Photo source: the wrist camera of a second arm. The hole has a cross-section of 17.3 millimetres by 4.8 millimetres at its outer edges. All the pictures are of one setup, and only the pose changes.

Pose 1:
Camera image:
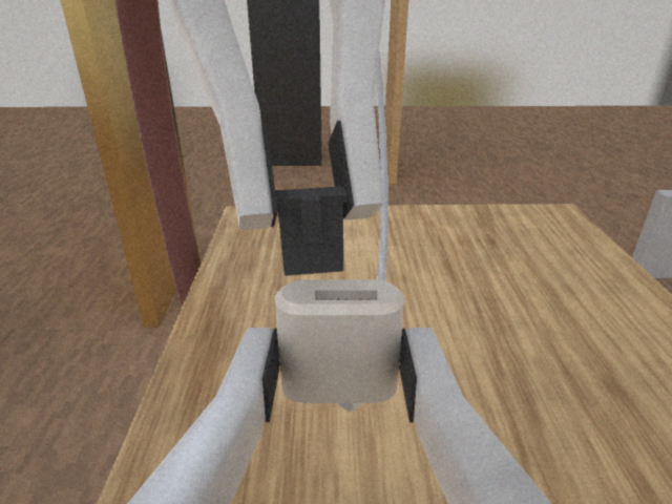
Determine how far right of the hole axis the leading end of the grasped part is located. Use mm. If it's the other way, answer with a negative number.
-8.9
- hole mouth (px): x=346, y=295
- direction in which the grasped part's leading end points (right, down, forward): [0.01, 0.81, 0.59]
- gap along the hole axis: 1.5 mm

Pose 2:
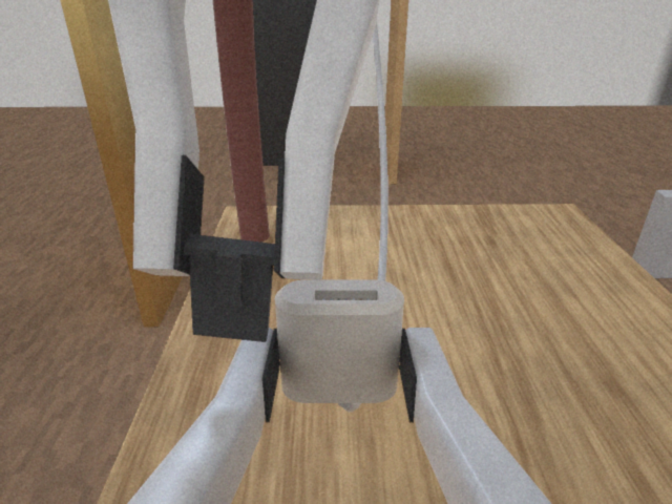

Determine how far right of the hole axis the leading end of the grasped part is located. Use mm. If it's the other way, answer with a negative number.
-29.2
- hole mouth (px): x=346, y=295
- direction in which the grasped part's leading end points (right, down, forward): [-0.14, 0.81, 0.57]
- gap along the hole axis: 1.5 mm

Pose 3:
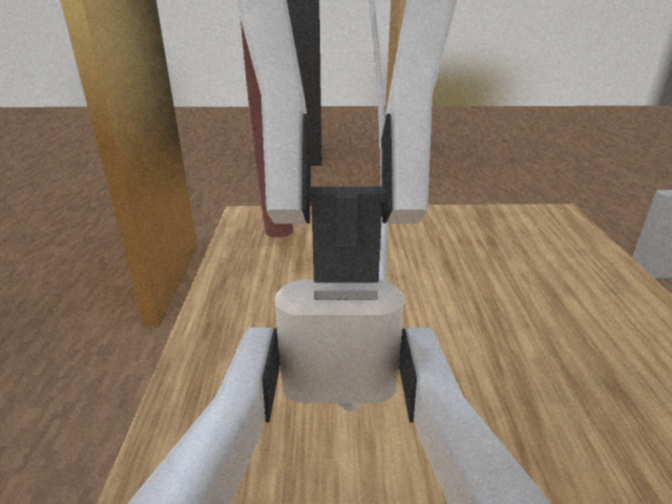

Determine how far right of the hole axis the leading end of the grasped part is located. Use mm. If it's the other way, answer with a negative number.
0.0
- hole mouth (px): x=346, y=295
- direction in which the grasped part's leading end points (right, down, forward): [0.00, 0.87, 0.49]
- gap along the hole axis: 5.1 mm

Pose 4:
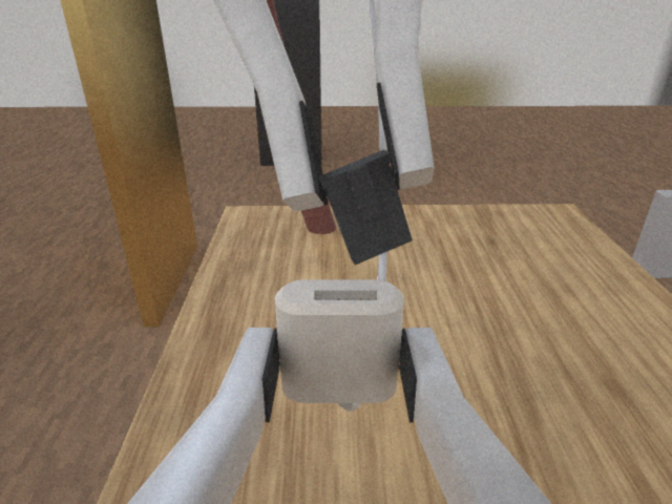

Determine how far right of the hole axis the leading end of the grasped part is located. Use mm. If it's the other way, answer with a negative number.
9.2
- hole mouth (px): x=346, y=295
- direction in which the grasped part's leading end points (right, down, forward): [0.32, 0.84, 0.44]
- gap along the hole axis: 10.4 mm
